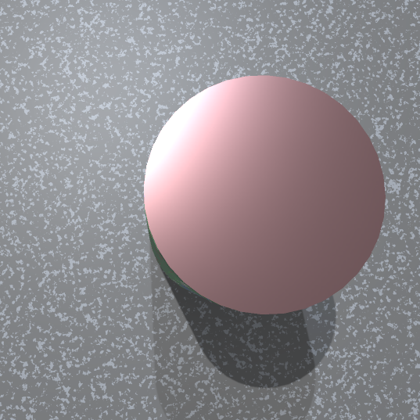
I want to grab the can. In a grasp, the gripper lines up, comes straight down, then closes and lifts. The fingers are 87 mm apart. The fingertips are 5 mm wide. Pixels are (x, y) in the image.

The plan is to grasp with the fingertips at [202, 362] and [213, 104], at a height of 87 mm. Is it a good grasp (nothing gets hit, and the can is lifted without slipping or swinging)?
Yes
